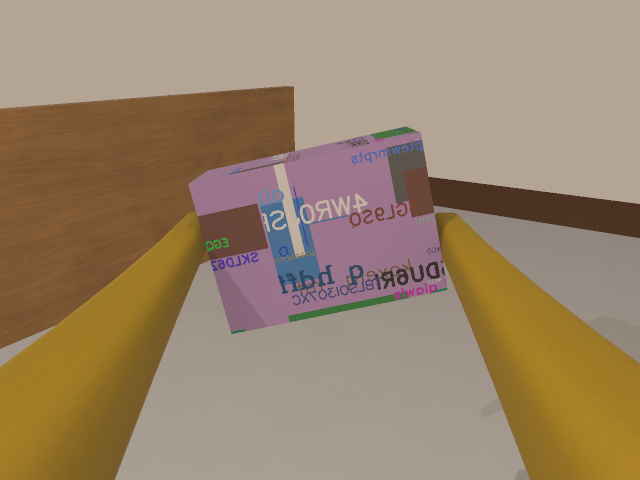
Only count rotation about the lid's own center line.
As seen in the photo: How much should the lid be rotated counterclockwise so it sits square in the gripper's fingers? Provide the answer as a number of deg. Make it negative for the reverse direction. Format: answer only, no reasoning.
-12
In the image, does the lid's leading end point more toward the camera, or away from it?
away
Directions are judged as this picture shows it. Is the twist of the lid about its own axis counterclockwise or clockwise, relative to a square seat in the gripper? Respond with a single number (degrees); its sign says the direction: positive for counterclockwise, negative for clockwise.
12
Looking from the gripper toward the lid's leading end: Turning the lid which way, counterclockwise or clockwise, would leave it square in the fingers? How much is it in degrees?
clockwise, 12°
